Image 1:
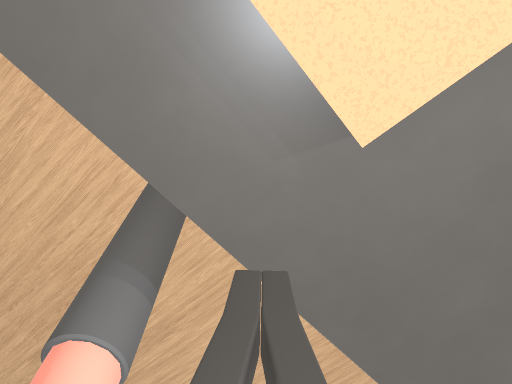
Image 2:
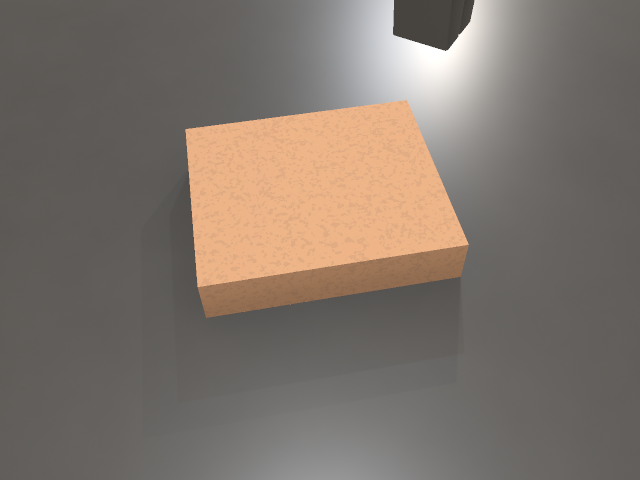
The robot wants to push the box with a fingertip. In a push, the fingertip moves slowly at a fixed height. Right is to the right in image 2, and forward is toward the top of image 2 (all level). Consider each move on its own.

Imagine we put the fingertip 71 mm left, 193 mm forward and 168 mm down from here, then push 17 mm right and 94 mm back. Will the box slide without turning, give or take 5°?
No

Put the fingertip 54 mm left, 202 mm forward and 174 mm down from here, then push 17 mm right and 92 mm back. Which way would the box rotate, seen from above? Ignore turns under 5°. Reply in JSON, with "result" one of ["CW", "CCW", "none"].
{"result": "none"}

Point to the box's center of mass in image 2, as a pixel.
(315, 199)

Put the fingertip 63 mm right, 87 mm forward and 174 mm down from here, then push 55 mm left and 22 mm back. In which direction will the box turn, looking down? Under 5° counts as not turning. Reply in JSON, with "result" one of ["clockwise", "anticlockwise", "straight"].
{"result": "clockwise"}

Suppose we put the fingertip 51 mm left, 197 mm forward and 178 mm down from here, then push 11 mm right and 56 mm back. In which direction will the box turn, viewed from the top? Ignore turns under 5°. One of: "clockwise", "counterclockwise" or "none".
none
